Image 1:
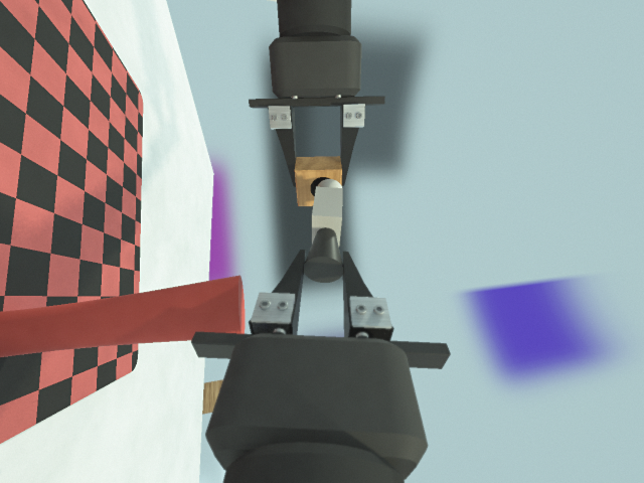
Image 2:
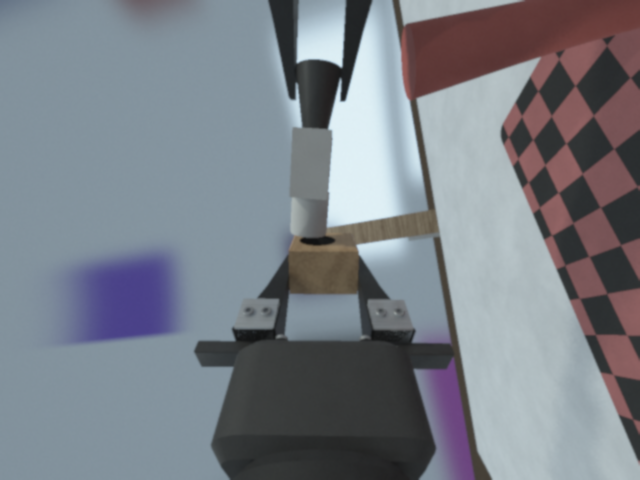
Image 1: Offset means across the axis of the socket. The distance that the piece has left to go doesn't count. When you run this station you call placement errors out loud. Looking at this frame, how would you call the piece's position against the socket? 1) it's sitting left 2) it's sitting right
2
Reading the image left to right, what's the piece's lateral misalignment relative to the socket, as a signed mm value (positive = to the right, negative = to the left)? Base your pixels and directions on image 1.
+5.8 mm
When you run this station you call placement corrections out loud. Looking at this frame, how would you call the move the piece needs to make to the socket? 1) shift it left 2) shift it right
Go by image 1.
1
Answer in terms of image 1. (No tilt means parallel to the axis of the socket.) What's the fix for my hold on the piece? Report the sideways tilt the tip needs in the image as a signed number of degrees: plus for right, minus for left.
-4°
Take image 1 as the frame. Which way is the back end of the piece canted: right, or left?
It's canted left.
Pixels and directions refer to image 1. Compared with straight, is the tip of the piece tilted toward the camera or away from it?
The tip is tilted 3° toward the camera.
